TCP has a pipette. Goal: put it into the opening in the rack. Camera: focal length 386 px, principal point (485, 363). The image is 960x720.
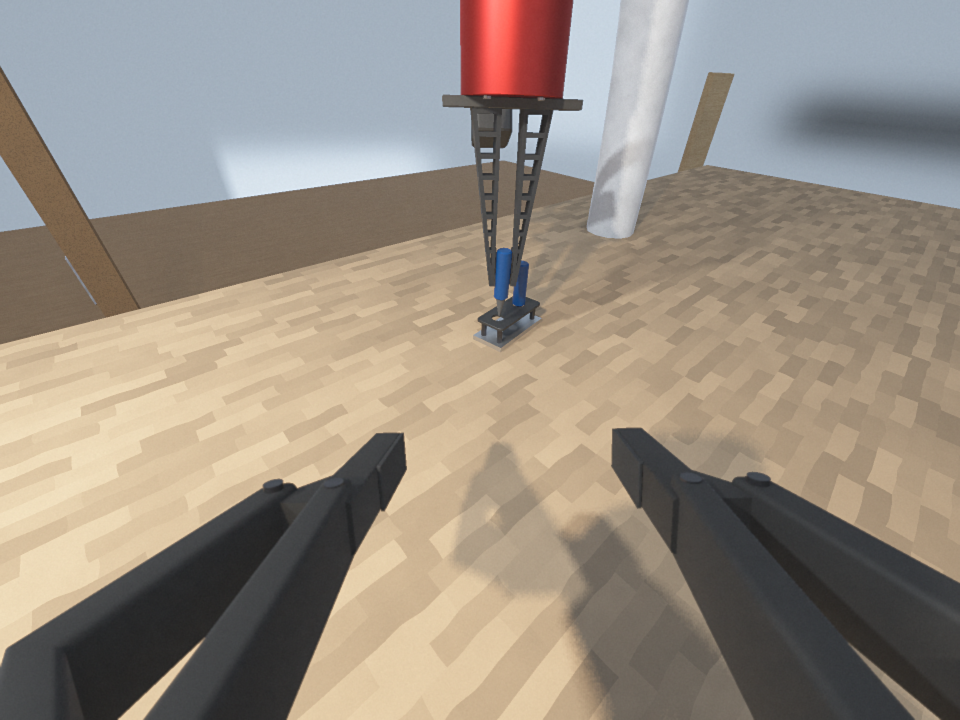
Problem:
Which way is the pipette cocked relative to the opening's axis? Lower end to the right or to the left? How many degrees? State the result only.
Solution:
Left, 1 deg
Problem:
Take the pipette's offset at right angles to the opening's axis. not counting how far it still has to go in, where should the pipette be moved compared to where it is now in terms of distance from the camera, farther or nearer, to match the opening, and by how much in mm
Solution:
farther, 7.5 mm
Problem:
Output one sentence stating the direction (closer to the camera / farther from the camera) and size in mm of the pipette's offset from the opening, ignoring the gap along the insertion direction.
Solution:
The pipette is 7.5 mm closer to the camera.
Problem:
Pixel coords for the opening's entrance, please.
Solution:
(497, 317)
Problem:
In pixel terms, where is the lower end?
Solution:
(499, 315)
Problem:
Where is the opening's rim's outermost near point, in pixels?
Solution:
(497, 320)
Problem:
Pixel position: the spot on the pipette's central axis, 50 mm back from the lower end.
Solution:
(503, 260)
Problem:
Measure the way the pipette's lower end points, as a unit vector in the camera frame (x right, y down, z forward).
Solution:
[-0.05, 0.79, 0.61]
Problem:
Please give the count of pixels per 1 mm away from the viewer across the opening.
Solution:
0.6
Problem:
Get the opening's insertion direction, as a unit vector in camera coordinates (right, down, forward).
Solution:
[-0.03, 0.79, 0.61]
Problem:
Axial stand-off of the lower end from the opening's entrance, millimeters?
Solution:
6.5 mm
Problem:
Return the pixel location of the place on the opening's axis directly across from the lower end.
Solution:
(498, 311)
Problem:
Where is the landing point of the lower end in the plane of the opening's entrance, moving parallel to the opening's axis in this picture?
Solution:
(498, 321)
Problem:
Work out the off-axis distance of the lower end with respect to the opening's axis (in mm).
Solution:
7.5 mm
